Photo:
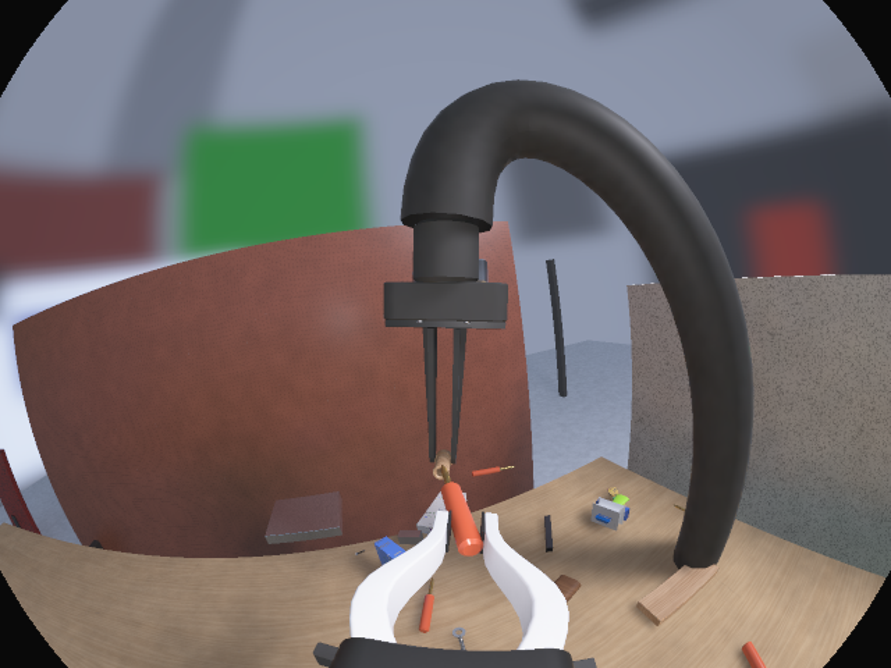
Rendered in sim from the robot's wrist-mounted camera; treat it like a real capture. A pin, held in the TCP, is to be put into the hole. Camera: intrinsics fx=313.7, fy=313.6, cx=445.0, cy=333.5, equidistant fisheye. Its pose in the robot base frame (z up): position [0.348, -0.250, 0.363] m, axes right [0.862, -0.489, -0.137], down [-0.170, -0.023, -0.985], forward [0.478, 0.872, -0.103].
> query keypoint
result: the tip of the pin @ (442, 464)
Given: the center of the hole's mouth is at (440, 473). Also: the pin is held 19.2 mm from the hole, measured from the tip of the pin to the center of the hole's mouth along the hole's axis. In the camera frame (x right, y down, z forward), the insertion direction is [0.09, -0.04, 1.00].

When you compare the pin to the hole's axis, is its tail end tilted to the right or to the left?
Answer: right

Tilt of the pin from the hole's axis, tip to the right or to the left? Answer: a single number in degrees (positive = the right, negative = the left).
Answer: -14.7

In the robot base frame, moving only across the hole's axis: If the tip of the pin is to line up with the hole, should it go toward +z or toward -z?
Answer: -z

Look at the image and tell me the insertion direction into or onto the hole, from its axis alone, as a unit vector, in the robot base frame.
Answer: [0.56, 0.82, -0.08]

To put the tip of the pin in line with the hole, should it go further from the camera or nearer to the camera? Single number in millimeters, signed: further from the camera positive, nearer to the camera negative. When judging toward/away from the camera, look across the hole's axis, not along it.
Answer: 17.2

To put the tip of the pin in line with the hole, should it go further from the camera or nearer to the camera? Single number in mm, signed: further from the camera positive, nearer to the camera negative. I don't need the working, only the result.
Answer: 17.2

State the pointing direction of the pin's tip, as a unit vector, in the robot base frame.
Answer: [0.34, 0.94, -0.01]
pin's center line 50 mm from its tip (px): (455, 503)
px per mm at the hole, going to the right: 1.2
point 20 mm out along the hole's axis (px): (437, 484)
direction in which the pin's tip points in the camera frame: [-0.16, -0.07, 0.98]
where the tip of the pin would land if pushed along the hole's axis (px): (444, 454)
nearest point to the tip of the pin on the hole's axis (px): (437, 484)
